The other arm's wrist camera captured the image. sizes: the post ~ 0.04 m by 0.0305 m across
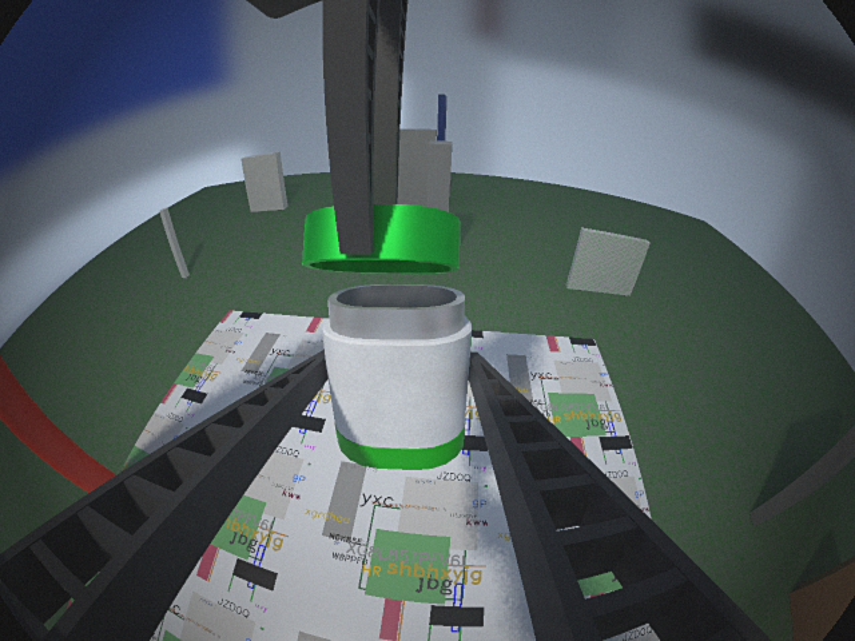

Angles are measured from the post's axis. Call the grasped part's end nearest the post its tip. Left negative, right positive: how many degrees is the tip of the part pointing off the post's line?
-3°

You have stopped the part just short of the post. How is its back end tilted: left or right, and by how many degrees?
Right, 3°

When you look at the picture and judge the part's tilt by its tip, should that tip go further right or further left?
The tip should go further right.

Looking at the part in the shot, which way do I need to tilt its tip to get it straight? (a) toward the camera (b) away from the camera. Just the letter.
b

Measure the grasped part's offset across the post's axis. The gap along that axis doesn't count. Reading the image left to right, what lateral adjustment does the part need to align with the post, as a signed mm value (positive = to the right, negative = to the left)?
+4.6 mm

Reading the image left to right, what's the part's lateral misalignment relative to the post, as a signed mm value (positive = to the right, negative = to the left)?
-4.6 mm

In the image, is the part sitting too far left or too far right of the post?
Left
